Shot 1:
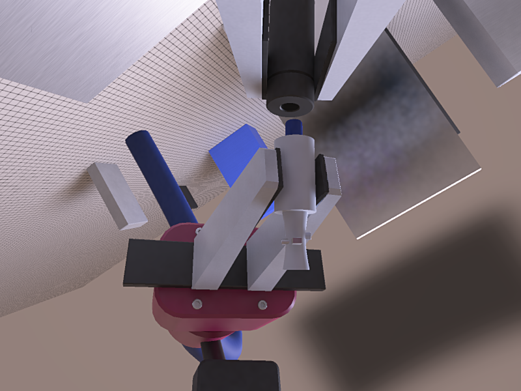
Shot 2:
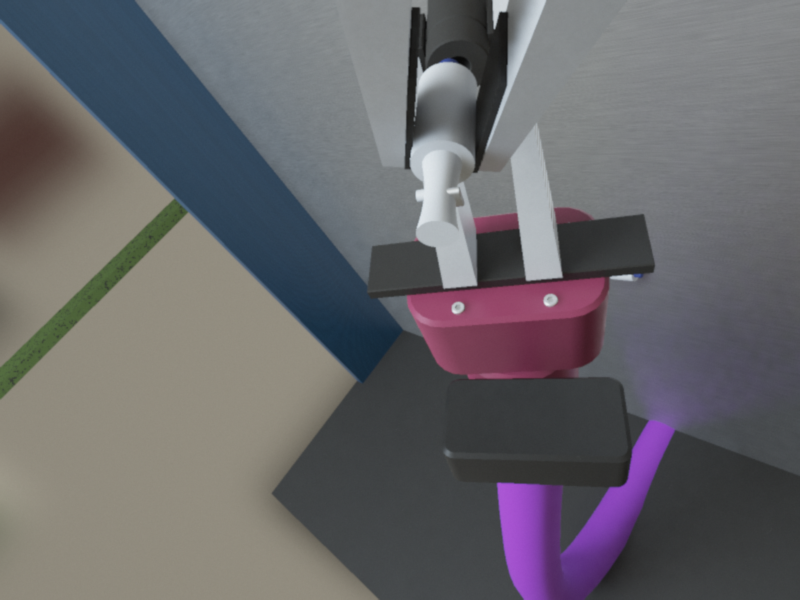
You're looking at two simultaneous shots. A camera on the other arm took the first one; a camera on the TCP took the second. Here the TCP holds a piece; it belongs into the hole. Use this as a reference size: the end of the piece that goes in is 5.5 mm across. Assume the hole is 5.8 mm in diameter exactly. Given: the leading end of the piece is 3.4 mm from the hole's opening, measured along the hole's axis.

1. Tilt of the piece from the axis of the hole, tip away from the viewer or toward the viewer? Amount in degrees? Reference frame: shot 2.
away, 1 degree
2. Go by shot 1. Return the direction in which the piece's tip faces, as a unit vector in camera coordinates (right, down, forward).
[0.00, -0.98, 0.18]
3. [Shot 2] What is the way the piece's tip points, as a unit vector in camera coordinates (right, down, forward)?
[0.09, -0.87, 0.49]
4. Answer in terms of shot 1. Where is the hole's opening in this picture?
[289, 107]
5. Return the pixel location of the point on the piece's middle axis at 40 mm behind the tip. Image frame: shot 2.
[439, 206]
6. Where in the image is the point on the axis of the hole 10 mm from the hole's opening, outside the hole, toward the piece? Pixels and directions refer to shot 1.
[289, 137]
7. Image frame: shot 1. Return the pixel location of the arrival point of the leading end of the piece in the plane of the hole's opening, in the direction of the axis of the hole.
[293, 112]
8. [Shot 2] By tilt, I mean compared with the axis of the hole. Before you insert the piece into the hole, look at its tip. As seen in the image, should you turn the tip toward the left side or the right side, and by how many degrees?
The left side, 2 degrees
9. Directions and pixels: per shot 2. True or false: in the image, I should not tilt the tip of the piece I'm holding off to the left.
False
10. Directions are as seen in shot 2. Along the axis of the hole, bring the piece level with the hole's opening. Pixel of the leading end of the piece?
[448, 58]
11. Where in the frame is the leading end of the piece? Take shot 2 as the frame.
[448, 68]
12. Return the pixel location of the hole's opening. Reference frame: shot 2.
[457, 67]
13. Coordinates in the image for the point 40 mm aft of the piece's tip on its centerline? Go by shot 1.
[295, 247]
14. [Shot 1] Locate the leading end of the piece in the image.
[293, 121]
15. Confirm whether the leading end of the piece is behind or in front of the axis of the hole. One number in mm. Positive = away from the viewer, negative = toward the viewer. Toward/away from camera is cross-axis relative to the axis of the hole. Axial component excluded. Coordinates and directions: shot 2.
-3
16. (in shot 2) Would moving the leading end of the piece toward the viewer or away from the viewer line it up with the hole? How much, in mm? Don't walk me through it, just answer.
away, 3 mm
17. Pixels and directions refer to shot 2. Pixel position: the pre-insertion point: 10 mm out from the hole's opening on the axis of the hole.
[458, 98]
